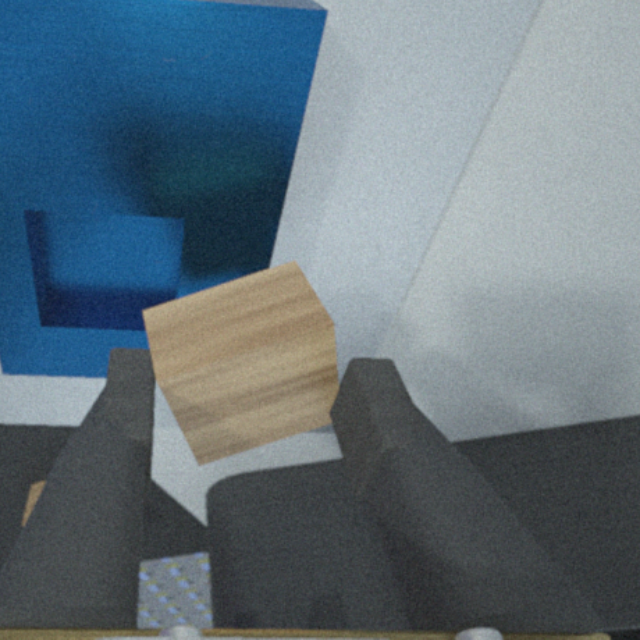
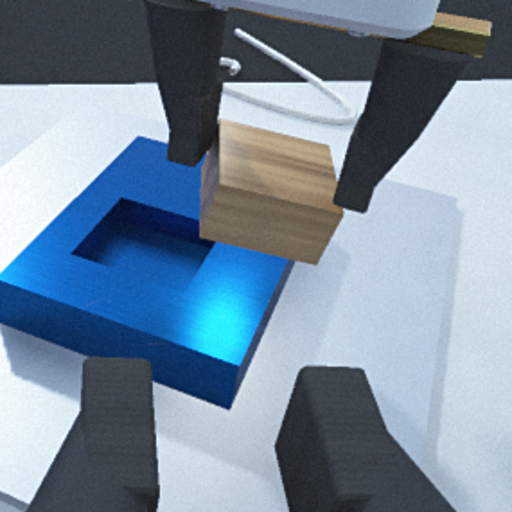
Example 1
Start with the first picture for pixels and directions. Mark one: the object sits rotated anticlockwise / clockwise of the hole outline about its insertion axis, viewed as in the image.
anticlockwise
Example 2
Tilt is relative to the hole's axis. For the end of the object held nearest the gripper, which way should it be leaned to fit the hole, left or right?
left
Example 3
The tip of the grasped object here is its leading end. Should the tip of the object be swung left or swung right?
It should be swung right.
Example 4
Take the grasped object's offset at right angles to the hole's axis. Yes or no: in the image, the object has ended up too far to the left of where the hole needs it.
No
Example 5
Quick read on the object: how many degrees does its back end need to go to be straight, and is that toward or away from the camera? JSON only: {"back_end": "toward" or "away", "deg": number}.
{"back_end": "toward", "deg": 1.6}
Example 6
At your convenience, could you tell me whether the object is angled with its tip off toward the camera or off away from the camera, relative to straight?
Toward
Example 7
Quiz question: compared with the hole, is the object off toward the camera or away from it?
Away from it
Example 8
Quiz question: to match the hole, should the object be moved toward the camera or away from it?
Toward it
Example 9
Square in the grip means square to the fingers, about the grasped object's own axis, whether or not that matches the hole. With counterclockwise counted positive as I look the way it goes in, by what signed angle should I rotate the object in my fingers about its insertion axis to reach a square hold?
-19.1°
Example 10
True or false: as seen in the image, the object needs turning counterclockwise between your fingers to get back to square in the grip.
False
